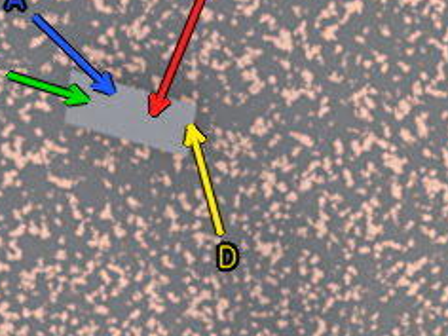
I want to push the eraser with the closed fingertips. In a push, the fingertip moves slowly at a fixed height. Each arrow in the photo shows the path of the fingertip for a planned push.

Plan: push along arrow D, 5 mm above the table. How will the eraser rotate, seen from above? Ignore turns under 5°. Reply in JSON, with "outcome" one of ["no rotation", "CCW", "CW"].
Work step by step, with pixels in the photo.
The push goes from (220, 232) to (191, 127).
In the photo, it goes mostly up.
The center of mass is at (134, 115).
The push's line passes right of the center of mass.
Pushing up, right of the center of mass, turns it counterclockwise.
Answer: {"outcome": "CCW"}
